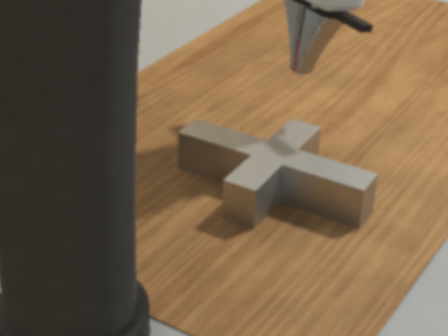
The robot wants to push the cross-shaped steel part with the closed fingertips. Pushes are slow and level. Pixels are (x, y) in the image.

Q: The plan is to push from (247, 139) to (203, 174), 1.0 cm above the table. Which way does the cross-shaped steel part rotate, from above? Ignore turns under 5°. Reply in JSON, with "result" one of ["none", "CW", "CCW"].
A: {"result": "CCW"}
